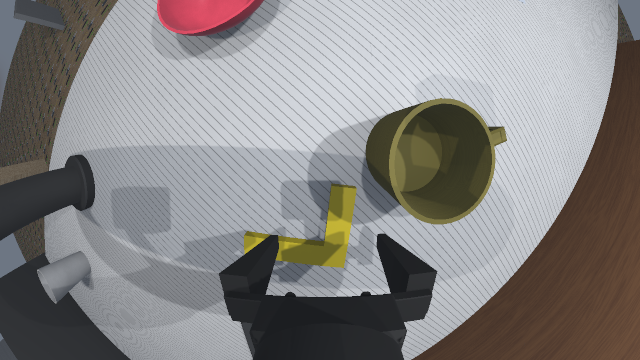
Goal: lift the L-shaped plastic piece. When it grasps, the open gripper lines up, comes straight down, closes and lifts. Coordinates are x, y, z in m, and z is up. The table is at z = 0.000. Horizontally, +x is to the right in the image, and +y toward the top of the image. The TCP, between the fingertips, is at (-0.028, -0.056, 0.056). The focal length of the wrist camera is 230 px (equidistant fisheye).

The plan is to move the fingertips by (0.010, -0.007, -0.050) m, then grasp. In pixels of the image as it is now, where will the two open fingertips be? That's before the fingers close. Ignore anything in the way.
(298, 225) and (375, 224)

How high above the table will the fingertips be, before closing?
0.006 m

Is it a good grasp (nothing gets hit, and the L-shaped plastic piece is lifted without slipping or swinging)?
Yes.
